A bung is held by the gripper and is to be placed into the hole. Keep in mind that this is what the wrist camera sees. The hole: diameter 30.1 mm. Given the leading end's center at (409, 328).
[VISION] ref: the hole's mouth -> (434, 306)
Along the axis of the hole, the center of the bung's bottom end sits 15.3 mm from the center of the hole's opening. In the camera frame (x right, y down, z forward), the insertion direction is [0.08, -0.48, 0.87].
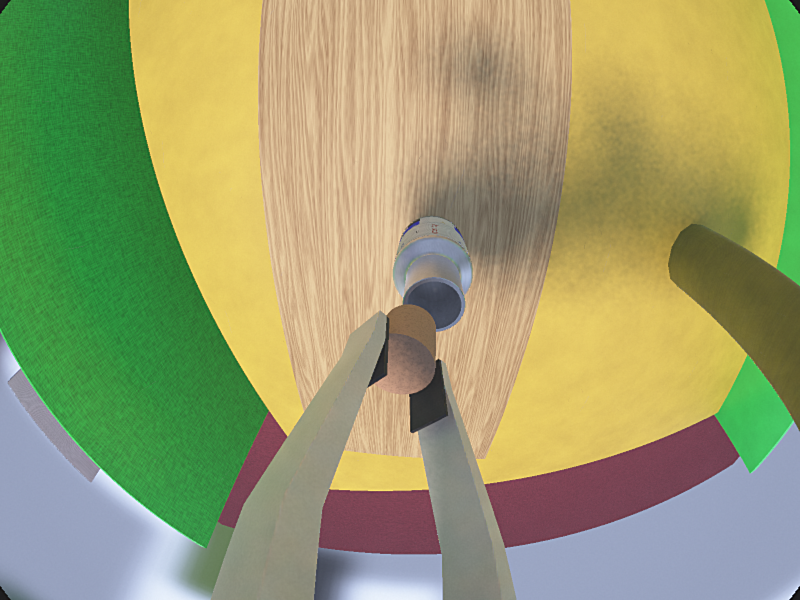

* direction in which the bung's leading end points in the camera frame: [0.18, -0.39, 0.90]
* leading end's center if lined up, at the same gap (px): (434, 321)
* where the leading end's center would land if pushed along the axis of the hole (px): (411, 313)

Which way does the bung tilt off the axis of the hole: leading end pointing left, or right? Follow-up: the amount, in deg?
5° right

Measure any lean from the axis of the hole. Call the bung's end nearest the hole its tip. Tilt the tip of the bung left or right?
Left

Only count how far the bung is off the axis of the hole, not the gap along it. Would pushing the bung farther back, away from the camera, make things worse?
Yes

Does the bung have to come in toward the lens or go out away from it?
in

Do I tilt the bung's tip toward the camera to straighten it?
Yes.

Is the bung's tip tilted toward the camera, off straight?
No.
